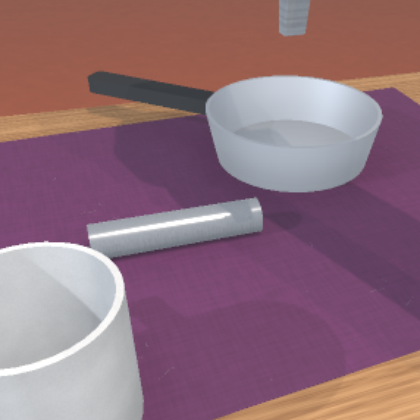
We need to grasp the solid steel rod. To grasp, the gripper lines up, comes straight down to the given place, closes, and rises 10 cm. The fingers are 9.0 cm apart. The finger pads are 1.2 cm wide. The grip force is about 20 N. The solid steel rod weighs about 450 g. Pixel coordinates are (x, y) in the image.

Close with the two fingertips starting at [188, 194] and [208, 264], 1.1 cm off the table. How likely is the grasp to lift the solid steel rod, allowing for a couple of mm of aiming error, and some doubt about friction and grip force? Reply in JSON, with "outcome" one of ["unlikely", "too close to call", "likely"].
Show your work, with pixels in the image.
Way in: clear.
The fingers overlap it by 1.4 cm from their tips.
Width at the pads: 2.4 cm
Once gripped, the pads press on it head-on.
Weight: about 450 g
Center of mass: [177, 227], 1.4 cm horizontally from the middle of where it's gripped
The pads can hold that.
Answer: {"outcome": "likely"}
